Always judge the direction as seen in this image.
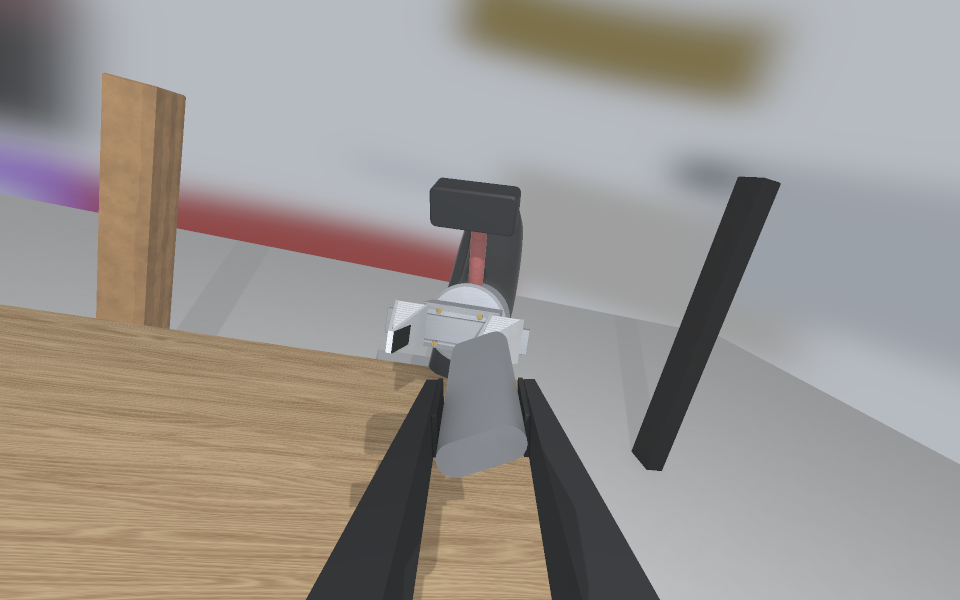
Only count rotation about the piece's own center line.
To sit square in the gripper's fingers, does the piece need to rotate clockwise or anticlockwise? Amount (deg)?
clockwise, 19°
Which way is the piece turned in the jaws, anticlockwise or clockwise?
anticlockwise
